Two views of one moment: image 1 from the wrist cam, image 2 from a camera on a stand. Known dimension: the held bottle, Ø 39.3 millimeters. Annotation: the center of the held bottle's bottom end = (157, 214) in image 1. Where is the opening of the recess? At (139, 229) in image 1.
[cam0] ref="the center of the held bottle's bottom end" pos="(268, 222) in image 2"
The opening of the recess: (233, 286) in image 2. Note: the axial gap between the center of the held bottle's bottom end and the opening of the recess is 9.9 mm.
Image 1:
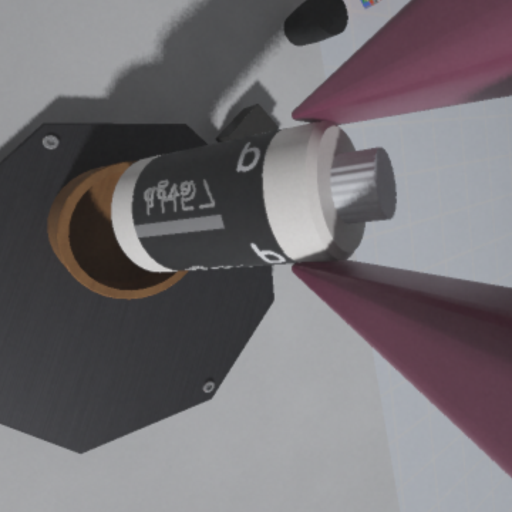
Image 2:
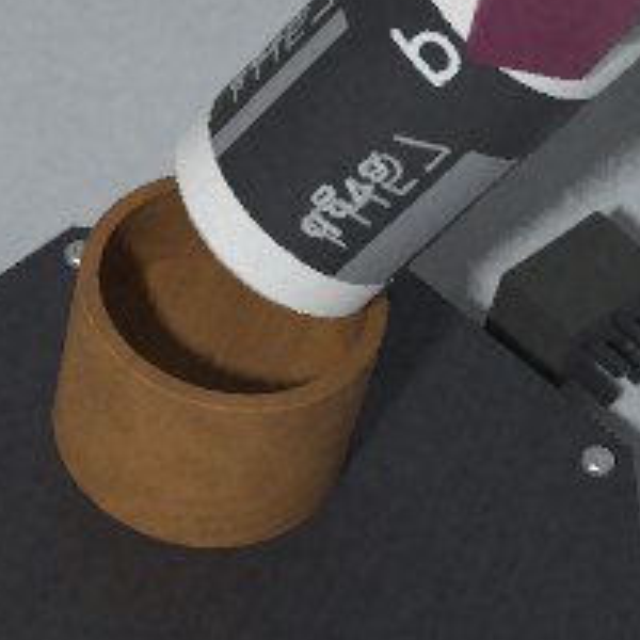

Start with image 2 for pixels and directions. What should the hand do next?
Swing the held bottle's tail end 27° left and 12° closer to the camera, pivoting on its leading end. Move the held bottle 3 mm left and 6 mm closer to the camera. Then slide it straight in.
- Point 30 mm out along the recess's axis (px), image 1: (164, 236)
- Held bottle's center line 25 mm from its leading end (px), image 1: (215, 206)
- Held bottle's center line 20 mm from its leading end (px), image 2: (349, 144)
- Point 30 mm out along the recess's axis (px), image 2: (264, 160)
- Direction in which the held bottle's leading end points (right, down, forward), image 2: [-0.53, 0.56, 0.64]
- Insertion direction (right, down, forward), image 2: [-0.05, 0.60, 0.80]
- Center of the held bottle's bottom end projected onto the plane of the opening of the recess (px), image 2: (258, 262)
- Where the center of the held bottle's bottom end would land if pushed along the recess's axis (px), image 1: (149, 213)
